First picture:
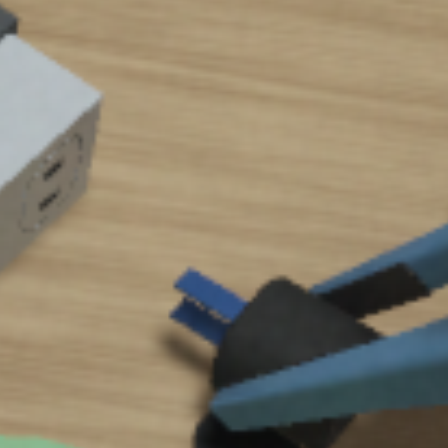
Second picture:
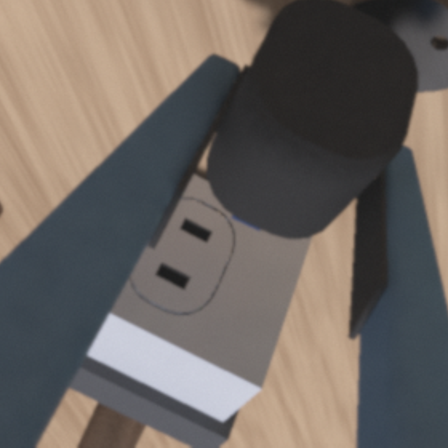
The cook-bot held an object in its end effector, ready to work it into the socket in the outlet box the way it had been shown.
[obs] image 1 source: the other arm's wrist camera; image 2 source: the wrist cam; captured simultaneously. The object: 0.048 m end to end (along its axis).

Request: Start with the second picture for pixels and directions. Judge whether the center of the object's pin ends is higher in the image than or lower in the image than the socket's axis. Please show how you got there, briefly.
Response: Leading end at [257, 193], socket at [185, 252]
Gap along the axis ≈ 44.2 mm
Pushed straight in, it lands at [199, 276]
Its miss has a component of 20.9 px toward the bottom of the picture
Scale that way ≈ 4.11 px/mm
Offset = 20.9 / 4.11 = 5.1 mm
Answer: lower
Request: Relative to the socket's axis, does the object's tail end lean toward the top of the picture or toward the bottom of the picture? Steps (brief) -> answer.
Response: Leading end at [257, 193]
30 mm back along its center line: [304, 125]
If it were straight, that would be at [312, 116]
The difference has a component of 11.1 px toward the bottom of the picture
At about 4.69 px/mm, that's 11.1 / 4.69 = 2.4 mm
Its tail end leans asin(2.4 / 30) = 5° that way, so its leading end points toward the top of the picture
Answer: down
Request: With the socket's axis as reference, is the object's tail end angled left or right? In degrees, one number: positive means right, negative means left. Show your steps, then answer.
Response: Leading end at [257, 193]
30 mm back along its center line: [304, 125]
If it were straight, that would be at [312, 116]
The difference has a component of 7.4 px left
At about 5.34 px/mm, that's 7.4 / 5.34 = 1.4 mm
Its tail end leans asin(1.4 / 30) = 3° that way, so its leading end points right
Answer: -3
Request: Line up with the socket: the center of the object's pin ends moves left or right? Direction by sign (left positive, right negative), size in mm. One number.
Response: 4.8
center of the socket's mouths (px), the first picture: [51, 185]
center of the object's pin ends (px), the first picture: [178, 292]
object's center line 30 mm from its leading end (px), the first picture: [287, 358]
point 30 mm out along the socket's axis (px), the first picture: [144, 251]
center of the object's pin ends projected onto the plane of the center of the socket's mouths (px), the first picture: [37, 190]
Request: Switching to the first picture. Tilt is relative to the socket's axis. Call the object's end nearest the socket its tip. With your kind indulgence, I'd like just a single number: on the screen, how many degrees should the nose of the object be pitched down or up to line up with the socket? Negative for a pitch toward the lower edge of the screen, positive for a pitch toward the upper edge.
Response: +4°
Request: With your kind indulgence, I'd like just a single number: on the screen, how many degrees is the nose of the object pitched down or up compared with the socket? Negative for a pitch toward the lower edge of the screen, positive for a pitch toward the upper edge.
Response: -4°
